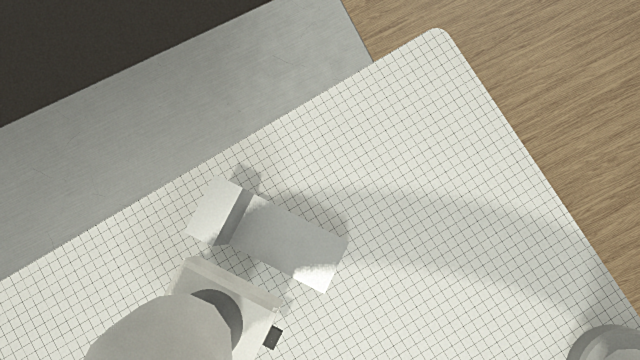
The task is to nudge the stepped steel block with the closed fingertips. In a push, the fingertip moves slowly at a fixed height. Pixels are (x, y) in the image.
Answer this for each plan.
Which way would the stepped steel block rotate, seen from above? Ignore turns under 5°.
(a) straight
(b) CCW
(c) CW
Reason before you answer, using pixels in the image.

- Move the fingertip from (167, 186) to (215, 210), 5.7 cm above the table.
Center of mass: (257, 227)
Looking along the push, its line passes 0.1 cm right of the center of mass.
That leaves almost no lever to turn it.
Answer: a
